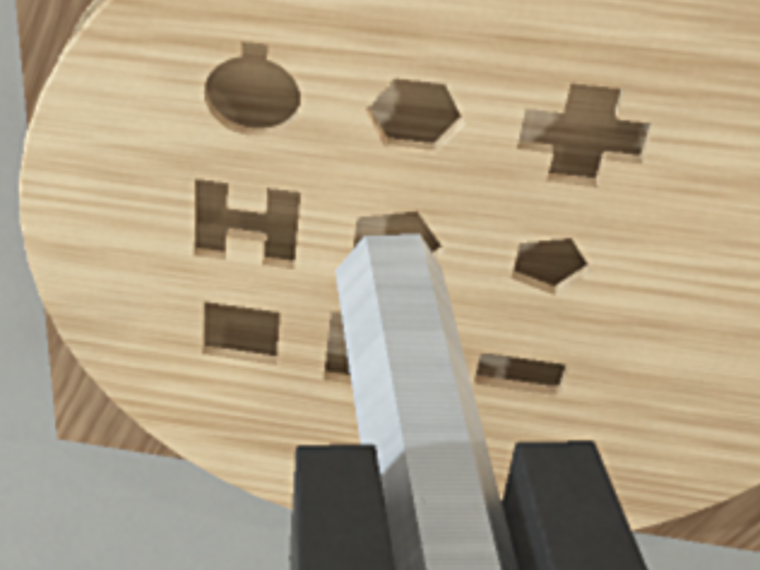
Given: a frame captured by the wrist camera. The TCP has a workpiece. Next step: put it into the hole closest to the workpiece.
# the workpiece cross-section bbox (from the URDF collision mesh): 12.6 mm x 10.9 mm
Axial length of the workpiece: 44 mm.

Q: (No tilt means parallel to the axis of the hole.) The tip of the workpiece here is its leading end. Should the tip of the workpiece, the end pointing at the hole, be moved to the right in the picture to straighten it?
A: Yes
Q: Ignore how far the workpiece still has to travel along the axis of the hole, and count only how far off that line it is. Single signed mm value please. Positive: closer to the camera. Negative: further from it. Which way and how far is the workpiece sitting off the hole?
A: 3.3
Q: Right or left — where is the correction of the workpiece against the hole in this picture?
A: Right
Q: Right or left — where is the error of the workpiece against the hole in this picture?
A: Left
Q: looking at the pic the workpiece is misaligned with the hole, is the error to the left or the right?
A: to the left
